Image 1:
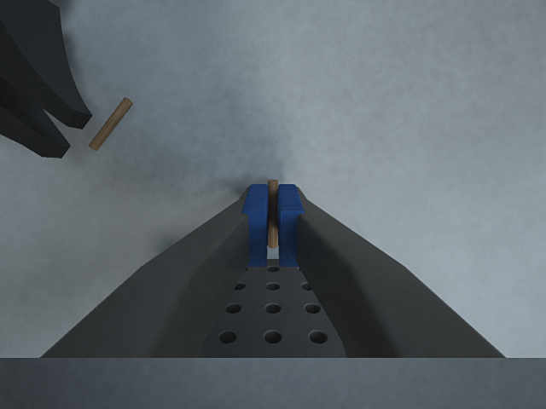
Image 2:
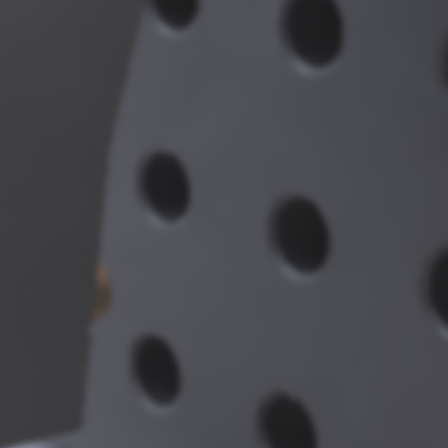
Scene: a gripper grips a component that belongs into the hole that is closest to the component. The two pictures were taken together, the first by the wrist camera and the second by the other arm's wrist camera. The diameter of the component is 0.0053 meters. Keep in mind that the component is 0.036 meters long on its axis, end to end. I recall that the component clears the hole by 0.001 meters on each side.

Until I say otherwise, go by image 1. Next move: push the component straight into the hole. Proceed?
Yes. It's lined up and straight, so push it straight in.
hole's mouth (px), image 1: (272, 286)
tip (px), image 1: (273, 246)
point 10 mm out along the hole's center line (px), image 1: (272, 270)
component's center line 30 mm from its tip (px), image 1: (273, 191)
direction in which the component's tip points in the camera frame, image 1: [0.00, 0.96, 0.29]
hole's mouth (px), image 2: (298, 237)
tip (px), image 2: (91, 289)
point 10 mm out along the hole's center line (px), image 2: (216, 254)
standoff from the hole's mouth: 24 mm
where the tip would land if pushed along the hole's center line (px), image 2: (297, 243)
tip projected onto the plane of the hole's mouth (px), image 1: (272, 285)
